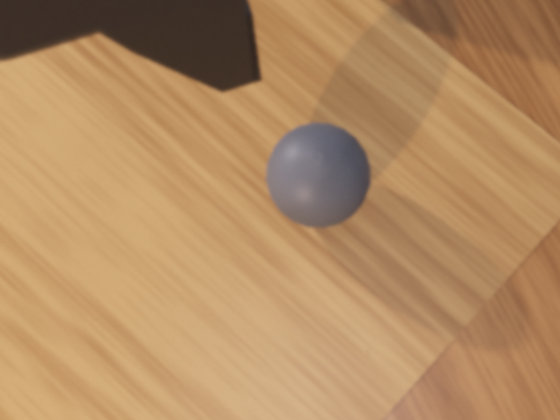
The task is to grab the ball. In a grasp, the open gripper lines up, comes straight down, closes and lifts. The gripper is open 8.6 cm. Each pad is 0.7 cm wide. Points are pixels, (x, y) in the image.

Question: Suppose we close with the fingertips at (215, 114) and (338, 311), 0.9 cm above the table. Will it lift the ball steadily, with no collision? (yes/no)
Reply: no
